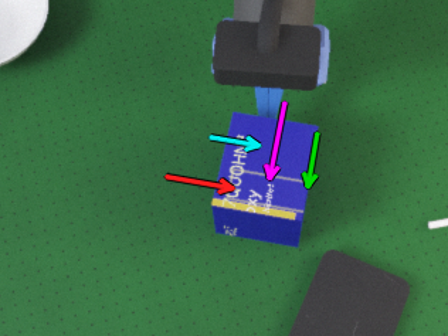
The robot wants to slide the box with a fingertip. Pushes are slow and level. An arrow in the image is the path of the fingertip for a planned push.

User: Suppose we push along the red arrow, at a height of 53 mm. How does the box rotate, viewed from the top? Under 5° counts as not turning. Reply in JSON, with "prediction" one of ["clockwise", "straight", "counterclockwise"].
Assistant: {"prediction": "counterclockwise"}
